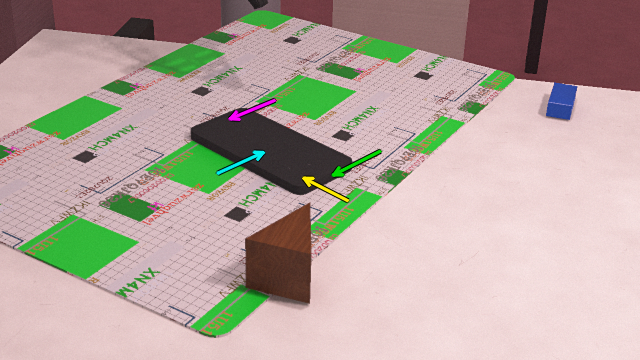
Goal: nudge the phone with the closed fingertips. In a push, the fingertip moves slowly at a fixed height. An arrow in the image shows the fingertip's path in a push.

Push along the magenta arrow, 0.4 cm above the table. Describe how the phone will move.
It slides, and turns counterclockwise by about 15° (seen from above).
